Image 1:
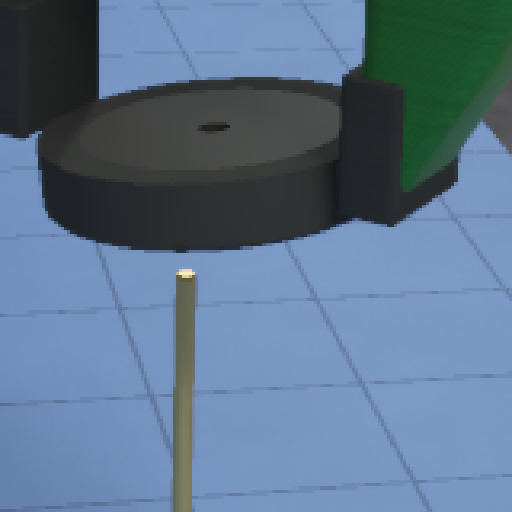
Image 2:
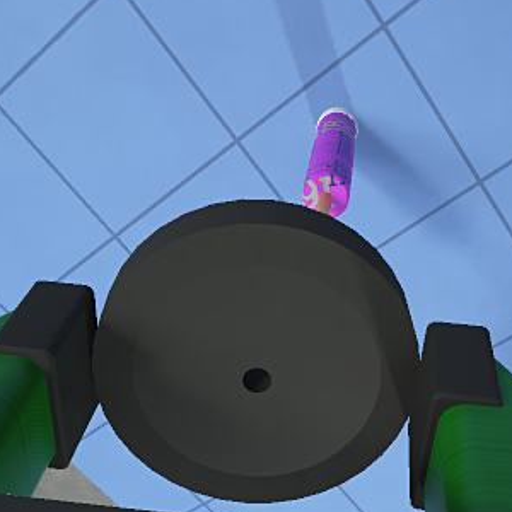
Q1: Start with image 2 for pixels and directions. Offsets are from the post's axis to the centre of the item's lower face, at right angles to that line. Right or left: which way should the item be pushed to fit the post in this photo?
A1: It should be pushed to the right.
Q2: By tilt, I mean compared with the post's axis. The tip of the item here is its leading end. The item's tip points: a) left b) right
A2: a
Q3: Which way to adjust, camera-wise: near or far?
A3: Far.
